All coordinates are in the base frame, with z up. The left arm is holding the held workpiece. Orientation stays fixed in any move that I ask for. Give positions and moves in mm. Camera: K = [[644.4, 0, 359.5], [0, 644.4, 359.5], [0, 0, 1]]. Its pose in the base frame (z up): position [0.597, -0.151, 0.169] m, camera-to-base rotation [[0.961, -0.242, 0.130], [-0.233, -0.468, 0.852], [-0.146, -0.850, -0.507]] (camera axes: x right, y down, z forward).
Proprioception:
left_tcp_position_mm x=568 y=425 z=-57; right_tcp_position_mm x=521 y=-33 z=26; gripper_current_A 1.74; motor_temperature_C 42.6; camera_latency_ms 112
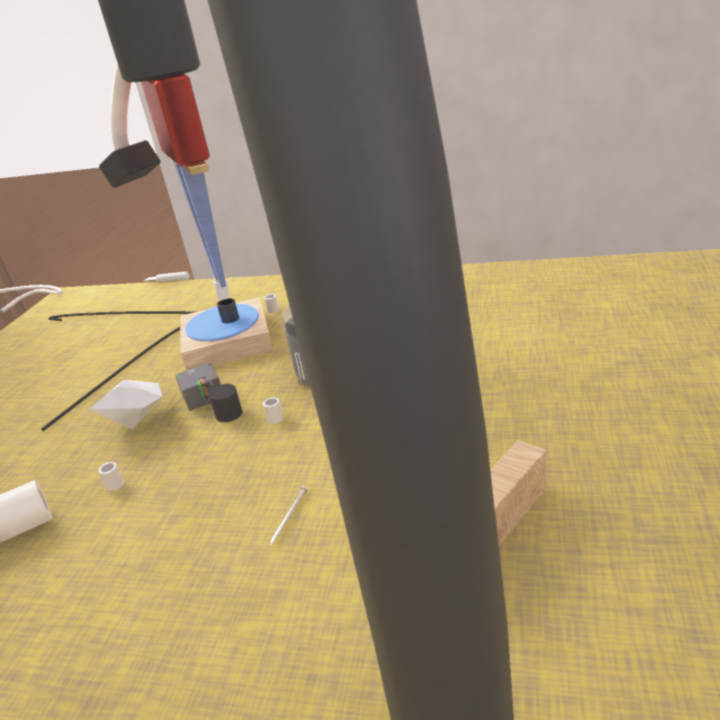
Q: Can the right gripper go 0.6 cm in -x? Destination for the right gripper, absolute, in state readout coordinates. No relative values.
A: x=515 y=-33 z=26
